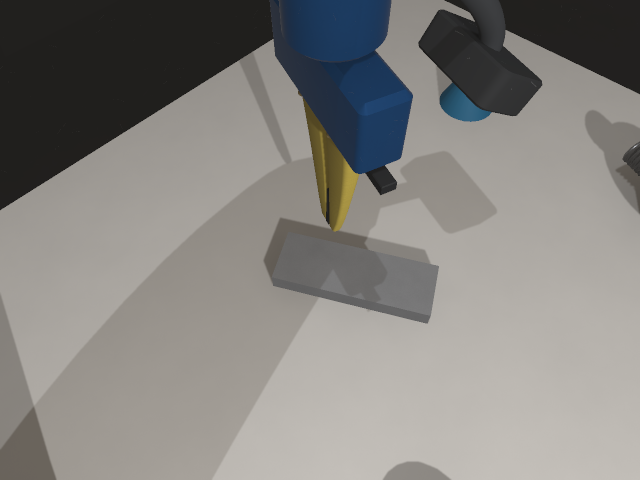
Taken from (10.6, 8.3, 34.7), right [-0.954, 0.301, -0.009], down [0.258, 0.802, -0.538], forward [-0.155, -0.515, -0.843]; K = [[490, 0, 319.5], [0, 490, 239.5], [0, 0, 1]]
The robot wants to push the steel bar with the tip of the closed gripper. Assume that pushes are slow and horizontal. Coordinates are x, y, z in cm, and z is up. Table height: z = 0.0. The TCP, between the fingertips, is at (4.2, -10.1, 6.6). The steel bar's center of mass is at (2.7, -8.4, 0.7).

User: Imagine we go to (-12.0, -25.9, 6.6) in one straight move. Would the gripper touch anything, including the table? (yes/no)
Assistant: no
